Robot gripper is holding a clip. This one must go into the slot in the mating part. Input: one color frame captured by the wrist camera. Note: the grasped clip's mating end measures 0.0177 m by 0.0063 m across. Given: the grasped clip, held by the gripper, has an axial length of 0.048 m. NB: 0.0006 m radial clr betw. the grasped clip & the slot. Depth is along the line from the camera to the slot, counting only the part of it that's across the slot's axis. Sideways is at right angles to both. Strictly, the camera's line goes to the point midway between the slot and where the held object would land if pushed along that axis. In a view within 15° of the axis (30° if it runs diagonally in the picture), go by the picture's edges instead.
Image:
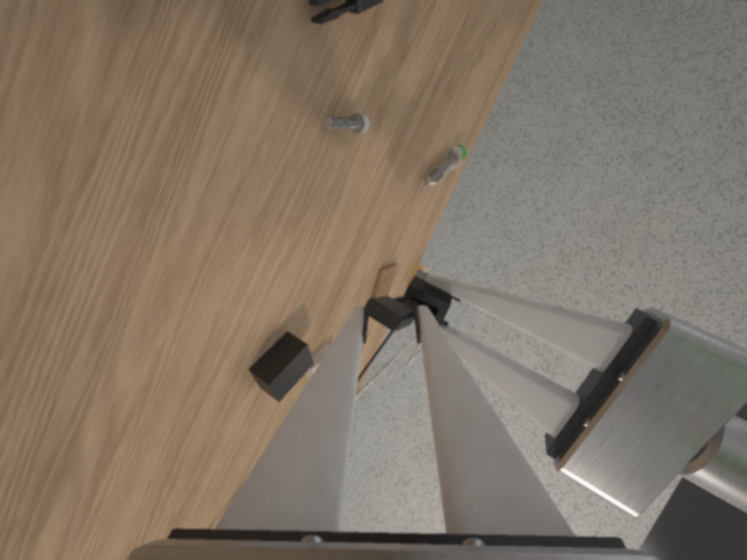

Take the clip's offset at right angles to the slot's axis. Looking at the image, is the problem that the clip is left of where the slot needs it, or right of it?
It's left of it.
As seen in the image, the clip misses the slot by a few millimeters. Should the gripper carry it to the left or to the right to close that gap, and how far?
To the right, 6 mm
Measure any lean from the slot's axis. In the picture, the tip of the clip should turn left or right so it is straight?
left
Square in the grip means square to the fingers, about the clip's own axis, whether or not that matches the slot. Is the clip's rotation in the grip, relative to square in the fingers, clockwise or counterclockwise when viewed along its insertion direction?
Clockwise
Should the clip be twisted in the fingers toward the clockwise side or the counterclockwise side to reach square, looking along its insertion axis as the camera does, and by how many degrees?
the counterclockwise side, 27 degrees
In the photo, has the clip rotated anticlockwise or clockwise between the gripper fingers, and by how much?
It has rotated 27° clockwise between the fingers.
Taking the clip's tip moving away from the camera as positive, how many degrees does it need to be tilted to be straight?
-7°
